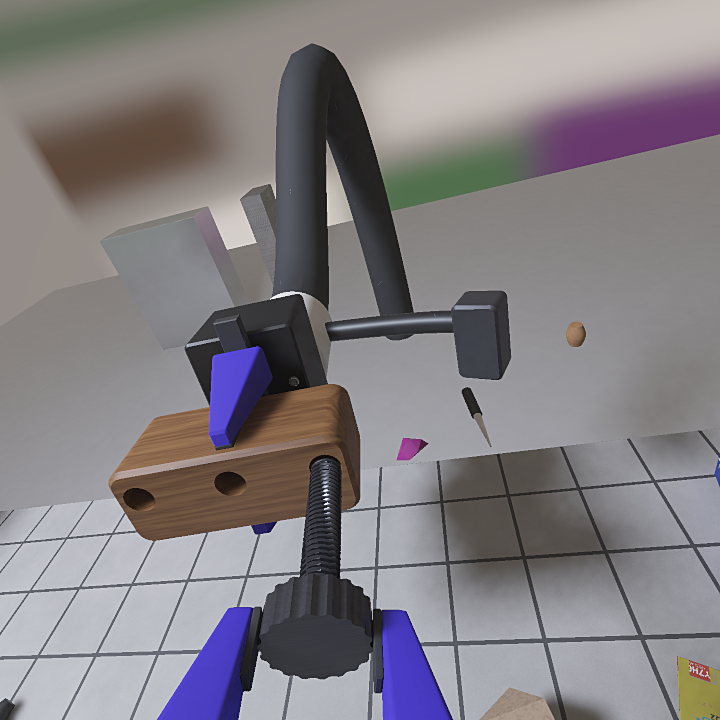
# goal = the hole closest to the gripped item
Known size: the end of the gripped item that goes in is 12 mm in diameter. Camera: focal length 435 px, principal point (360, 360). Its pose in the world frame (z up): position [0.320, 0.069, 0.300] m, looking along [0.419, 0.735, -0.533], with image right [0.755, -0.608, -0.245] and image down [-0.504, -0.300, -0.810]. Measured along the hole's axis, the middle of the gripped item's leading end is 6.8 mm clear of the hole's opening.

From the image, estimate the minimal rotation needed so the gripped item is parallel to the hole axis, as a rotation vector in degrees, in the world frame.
[-2, 1, -1]
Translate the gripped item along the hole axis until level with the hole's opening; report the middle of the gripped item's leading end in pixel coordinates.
(327, 457)
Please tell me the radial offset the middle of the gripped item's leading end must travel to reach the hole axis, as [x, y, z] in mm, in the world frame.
[-2.0, 0.9, -4.5]
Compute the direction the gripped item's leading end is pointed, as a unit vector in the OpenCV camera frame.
[-0.03, -0.48, 0.88]
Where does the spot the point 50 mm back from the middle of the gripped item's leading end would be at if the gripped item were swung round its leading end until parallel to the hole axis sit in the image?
(314, 593)
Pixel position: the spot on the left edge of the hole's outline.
(309, 466)
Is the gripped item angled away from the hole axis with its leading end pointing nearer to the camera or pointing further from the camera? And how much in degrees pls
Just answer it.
Nearer, 1°
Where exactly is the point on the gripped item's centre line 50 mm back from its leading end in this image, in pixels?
(318, 596)
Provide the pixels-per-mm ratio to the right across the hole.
2.5
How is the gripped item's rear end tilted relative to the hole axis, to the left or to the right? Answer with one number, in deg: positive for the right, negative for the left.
2
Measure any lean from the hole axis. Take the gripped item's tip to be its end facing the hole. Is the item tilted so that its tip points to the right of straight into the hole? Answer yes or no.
no
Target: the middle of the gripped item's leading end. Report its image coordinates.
(326, 469)
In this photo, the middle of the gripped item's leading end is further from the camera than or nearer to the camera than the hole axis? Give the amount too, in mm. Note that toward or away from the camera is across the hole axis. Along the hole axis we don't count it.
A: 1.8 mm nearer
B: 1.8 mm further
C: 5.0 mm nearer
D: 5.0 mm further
C
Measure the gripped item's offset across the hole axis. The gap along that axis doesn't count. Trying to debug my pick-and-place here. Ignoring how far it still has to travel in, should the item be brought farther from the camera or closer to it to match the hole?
Farther
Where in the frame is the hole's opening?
(325, 467)
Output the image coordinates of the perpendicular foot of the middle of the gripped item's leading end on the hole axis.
(324, 479)
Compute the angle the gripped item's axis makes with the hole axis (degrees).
2°
